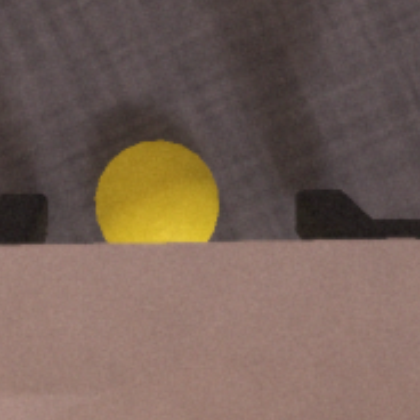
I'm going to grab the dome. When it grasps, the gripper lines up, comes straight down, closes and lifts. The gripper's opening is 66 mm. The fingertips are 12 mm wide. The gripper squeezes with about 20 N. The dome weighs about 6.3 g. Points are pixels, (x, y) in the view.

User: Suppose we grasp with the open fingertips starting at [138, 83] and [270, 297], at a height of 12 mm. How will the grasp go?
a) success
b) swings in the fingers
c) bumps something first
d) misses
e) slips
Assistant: e
